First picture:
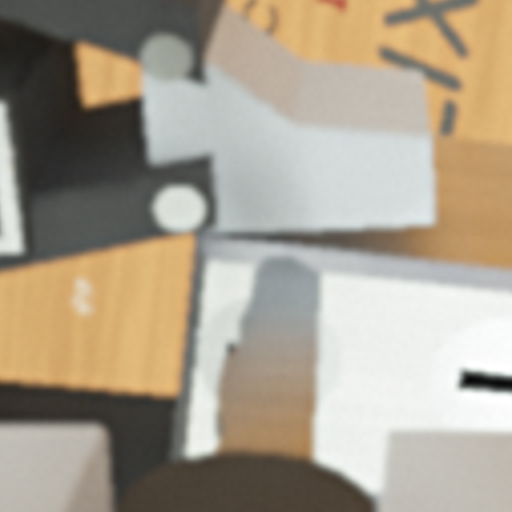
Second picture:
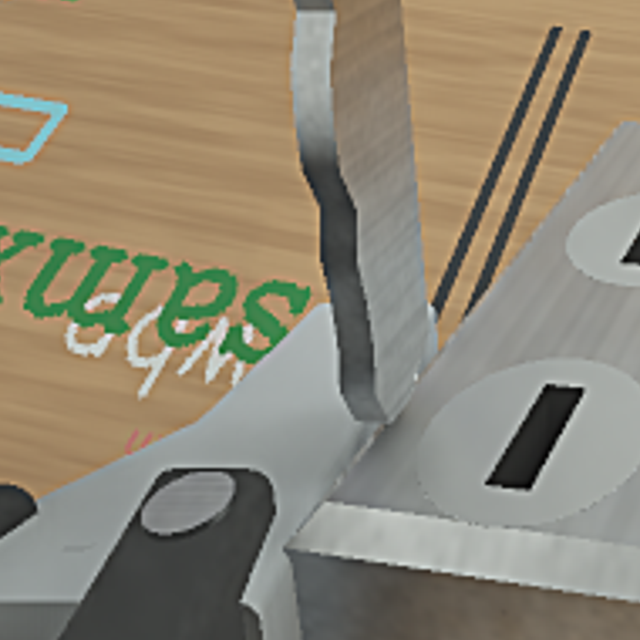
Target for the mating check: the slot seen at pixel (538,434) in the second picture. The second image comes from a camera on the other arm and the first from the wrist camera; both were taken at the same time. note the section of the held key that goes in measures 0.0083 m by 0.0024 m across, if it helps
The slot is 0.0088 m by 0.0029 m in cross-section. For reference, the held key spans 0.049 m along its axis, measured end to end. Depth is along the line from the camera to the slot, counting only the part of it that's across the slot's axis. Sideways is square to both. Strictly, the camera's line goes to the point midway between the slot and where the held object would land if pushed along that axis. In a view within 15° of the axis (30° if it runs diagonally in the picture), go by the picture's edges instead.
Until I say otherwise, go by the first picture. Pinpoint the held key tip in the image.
(279, 267)
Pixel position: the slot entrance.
(269, 358)
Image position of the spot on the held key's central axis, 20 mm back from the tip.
(266, 388)
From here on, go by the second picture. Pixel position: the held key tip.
(383, 409)
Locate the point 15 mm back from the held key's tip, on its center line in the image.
(362, 191)
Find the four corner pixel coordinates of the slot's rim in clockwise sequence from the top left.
(545, 384), (586, 389), (529, 492), (483, 485)
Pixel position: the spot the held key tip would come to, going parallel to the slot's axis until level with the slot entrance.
(384, 416)
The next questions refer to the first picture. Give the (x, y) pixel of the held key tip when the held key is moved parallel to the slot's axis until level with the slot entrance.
(279, 264)
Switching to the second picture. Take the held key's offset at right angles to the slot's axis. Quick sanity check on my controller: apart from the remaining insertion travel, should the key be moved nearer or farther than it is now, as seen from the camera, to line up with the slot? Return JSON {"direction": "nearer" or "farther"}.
{"direction": "nearer"}
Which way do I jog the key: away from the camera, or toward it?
toward
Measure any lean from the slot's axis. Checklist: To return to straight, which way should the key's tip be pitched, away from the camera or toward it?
The tip should be pitched 2° away from the camera.
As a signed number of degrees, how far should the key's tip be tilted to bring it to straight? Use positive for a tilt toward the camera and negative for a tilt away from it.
-2°
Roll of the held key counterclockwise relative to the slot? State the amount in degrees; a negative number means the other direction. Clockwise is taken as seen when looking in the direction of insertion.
2
